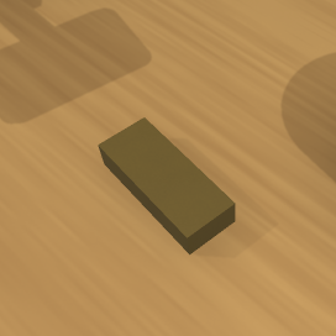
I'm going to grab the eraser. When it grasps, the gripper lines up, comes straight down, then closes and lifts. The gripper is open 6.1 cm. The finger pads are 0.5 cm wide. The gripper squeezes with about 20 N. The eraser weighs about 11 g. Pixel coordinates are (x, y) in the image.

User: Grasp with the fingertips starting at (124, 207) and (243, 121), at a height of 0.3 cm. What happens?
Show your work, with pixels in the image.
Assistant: Way in: clear.
The fingers overlap it by 0.9 cm from their tips.
Width at the pads: 2.1 cm
Once gripped, the pads press on it about 5° from head-on.
Weight: about 11 g
Center of mass: (166, 182), 0.4 cm horizontally from the middle of where it's gripped
The pads can hold that.
Answer: It's held firmly, and lifts cleanly.
